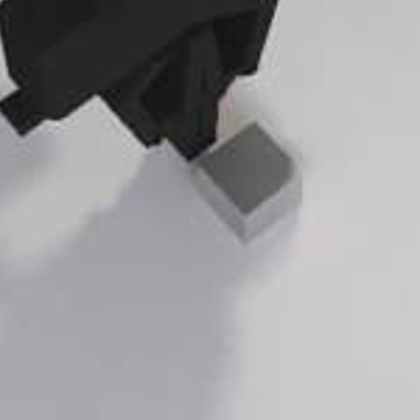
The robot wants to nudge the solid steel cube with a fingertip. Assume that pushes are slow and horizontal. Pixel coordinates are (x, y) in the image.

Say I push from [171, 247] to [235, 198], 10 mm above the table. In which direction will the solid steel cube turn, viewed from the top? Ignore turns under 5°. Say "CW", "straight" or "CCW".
straight

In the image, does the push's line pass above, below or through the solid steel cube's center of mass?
Through it

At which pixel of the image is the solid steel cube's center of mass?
[250, 183]

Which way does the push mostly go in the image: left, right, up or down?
right
